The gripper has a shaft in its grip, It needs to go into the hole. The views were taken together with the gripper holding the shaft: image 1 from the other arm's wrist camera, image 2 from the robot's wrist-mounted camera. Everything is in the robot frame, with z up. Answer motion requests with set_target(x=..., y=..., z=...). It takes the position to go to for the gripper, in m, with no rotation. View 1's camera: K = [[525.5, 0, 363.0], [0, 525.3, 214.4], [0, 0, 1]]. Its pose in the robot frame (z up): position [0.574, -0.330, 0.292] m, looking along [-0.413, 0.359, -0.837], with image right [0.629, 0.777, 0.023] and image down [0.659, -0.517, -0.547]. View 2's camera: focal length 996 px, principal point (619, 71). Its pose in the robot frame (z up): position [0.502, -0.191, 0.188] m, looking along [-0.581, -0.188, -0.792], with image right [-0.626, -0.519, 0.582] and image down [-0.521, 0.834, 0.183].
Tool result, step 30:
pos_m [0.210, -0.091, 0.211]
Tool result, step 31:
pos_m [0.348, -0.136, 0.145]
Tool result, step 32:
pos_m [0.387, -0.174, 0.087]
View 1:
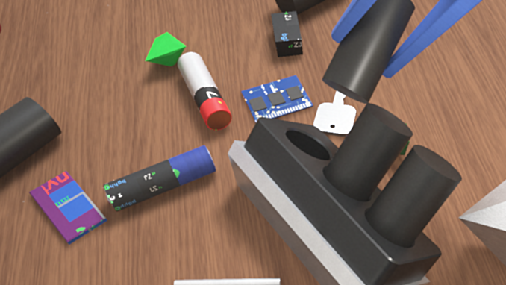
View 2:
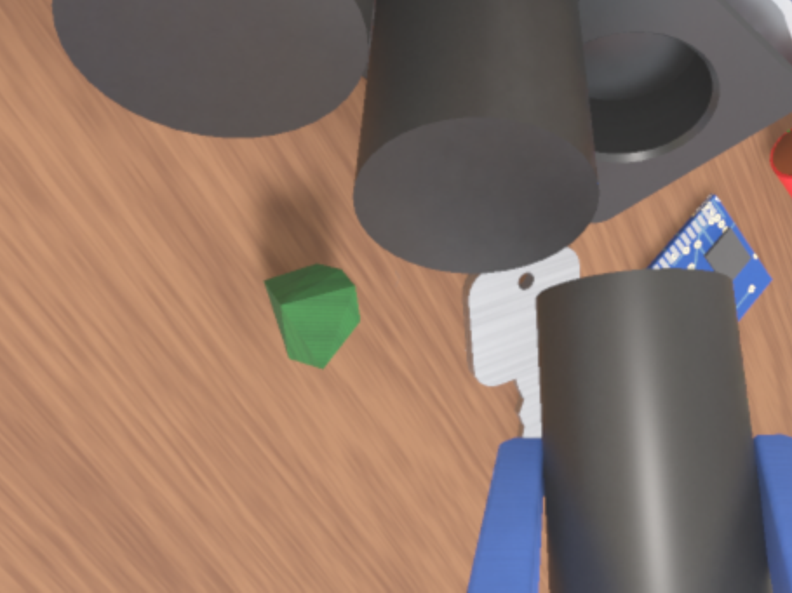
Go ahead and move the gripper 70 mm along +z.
set_target(x=0.387, y=-0.174, z=0.157)

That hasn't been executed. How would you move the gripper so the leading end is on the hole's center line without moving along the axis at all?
set_target(x=0.387, y=-0.177, z=0.090)
